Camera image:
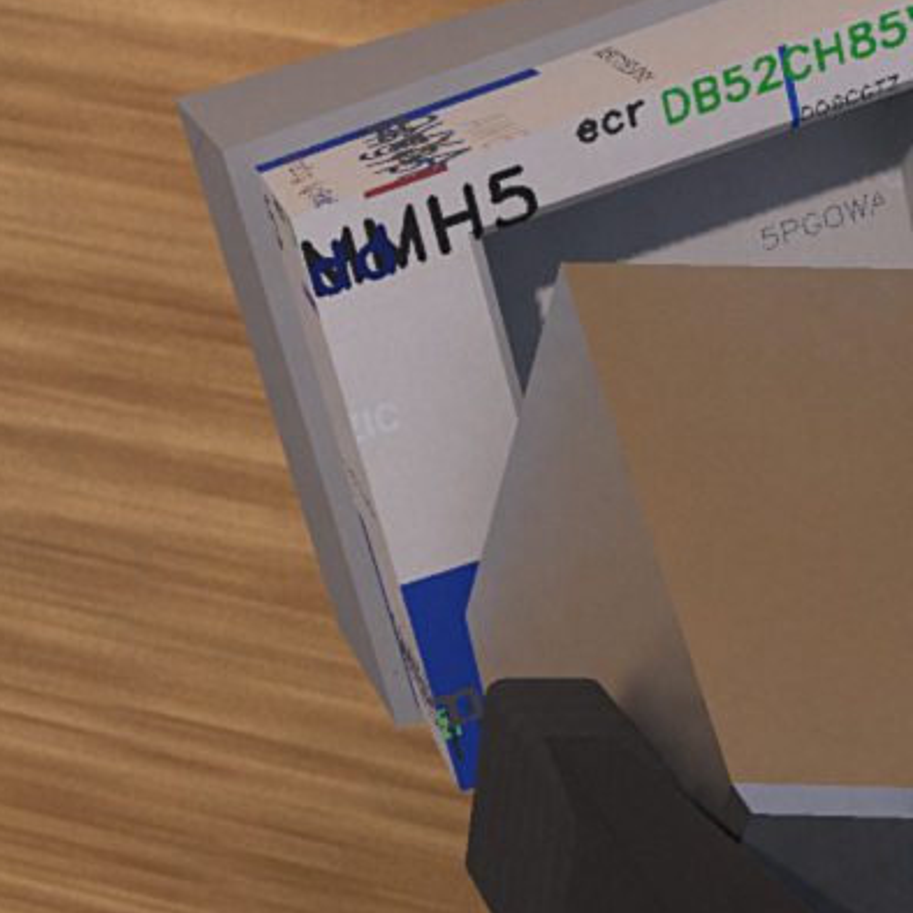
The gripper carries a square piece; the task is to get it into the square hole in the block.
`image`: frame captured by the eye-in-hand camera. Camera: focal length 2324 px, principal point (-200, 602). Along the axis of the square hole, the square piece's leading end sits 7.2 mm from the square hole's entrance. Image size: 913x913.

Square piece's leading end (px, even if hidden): (738, 445)
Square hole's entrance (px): (764, 372)
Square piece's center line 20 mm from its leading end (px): (808, 626)
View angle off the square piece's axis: 44°
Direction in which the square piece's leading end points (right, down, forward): [0.04, -0.70, 0.72]
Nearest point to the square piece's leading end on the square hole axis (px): (798, 401)
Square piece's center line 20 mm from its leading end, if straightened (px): (838, 542)
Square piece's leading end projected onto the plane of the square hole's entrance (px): (707, 415)
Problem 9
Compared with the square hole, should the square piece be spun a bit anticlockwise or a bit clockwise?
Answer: anticlockwise
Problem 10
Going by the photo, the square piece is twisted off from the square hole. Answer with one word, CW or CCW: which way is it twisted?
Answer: CW
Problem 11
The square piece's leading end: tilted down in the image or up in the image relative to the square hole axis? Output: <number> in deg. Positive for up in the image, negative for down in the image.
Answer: 21
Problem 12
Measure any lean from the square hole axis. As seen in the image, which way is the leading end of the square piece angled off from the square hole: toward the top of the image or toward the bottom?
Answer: top
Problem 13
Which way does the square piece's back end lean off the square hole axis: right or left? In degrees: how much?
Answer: 1° left
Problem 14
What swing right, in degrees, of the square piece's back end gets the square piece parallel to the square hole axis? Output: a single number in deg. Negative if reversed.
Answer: 1
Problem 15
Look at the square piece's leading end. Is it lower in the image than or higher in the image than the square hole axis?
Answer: Lower
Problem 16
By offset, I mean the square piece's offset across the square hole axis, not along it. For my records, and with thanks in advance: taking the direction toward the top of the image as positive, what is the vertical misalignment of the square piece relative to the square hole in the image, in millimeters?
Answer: -3.6 mm
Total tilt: 21°
